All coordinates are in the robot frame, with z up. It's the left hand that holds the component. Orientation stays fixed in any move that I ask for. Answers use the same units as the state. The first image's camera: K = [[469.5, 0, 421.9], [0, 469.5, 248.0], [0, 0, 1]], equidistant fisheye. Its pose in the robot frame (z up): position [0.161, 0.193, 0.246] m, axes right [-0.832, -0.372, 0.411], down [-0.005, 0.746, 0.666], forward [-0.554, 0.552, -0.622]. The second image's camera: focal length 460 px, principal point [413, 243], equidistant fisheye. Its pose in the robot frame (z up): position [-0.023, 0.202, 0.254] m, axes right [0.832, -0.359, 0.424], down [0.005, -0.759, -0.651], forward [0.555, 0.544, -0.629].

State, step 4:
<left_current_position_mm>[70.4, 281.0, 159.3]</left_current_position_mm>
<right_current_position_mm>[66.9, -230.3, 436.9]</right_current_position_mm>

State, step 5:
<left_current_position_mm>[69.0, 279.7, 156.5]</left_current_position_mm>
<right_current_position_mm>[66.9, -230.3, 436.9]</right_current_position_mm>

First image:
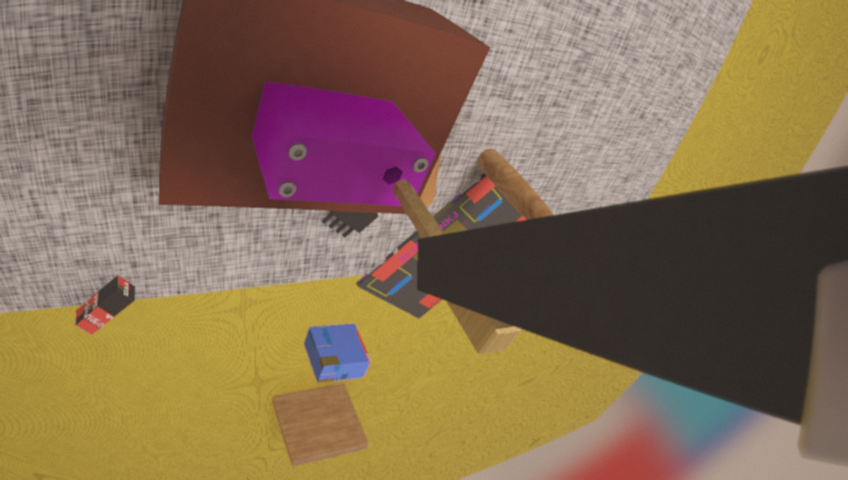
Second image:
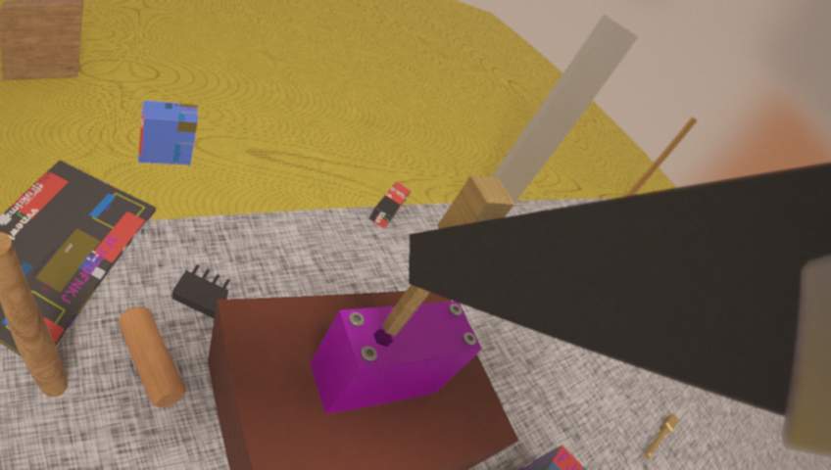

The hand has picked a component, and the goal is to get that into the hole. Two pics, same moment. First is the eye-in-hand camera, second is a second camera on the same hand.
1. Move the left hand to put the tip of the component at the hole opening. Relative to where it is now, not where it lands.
[0.0, 0.3, -8.0]
